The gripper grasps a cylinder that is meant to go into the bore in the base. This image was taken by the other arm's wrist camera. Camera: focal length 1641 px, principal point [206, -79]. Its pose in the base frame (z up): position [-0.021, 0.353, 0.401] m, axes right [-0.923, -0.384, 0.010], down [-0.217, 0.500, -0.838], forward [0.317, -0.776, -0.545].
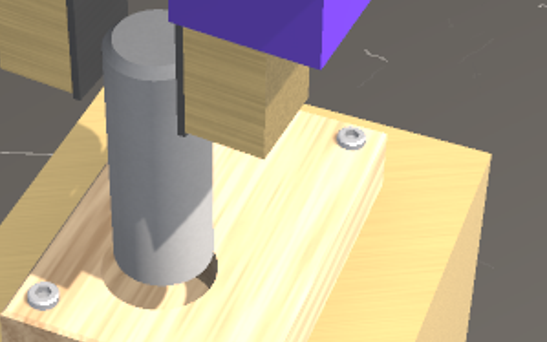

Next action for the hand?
It's lined up and straight, so slide it straight in.

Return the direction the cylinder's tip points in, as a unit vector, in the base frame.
[0.00, -0.04, -1.00]

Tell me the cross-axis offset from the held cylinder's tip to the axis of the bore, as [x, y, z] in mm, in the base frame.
[0.7, 0.4, 0.0]

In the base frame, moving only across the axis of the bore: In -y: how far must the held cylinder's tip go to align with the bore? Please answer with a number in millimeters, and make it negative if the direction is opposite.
-0.4

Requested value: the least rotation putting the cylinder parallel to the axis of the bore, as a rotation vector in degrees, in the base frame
[2, 0, 0]

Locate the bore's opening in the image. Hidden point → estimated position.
[159, 266]

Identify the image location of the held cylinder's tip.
[163, 254]

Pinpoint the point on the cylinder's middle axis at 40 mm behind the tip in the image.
[157, 77]

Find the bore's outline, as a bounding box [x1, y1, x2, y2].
[100, 225, 218, 310]

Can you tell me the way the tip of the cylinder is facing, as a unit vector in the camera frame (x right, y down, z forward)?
[0.01, 0.82, 0.57]

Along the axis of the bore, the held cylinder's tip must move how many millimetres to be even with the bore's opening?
2.7 mm

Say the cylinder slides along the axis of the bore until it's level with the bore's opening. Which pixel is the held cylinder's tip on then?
[163, 266]

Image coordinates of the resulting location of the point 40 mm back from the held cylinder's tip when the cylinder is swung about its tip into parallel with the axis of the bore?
[162, 72]
